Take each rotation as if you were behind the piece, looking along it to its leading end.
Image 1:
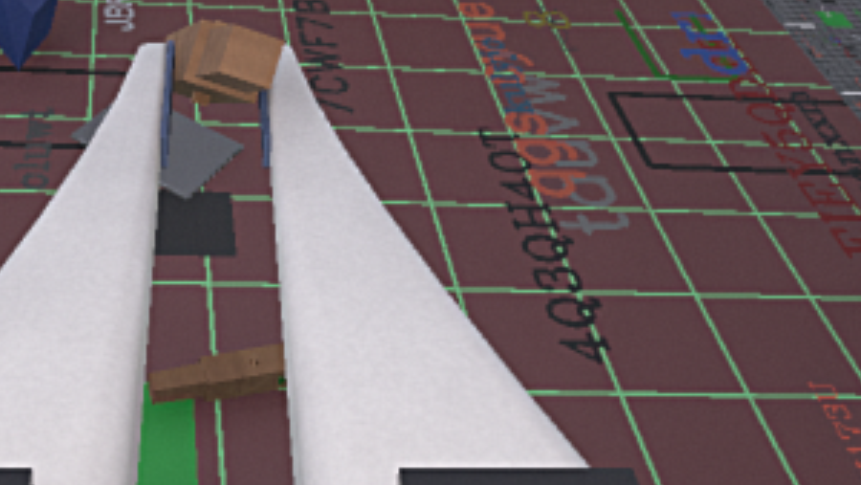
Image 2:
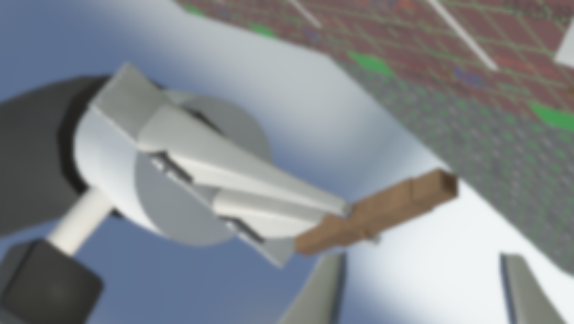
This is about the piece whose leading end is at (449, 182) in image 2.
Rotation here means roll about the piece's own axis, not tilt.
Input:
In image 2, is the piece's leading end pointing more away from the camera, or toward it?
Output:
Toward

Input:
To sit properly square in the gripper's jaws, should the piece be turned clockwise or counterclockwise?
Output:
Counterclockwise

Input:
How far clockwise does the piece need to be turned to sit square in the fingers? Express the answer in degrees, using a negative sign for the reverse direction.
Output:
-18
